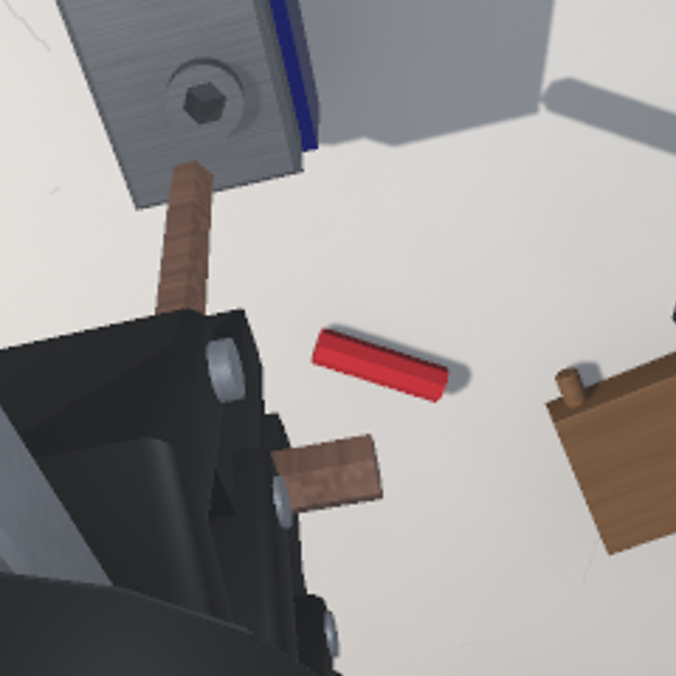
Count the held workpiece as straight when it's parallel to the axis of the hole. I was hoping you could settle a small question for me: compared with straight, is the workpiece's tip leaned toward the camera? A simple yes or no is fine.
Yes

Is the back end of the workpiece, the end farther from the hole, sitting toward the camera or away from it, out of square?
Away from it

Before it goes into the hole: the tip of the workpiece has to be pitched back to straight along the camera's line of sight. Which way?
Away from the lens

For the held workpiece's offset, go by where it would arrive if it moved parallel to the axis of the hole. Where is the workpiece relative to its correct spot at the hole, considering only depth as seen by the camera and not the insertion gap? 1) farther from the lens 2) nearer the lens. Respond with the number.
1

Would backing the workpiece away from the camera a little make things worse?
Yes

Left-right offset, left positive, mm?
1 mm

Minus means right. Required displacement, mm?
-1 mm
